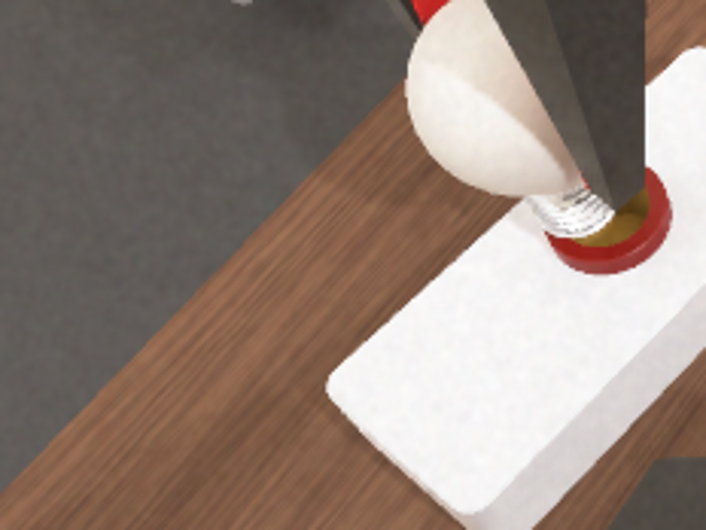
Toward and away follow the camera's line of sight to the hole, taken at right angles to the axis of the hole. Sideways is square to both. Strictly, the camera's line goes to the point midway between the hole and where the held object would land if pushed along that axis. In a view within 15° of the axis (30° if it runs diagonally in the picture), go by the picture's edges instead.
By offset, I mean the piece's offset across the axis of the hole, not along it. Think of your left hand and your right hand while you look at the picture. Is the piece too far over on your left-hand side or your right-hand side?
It's too far over on the left-hand side.

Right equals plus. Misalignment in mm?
-4.3 mm
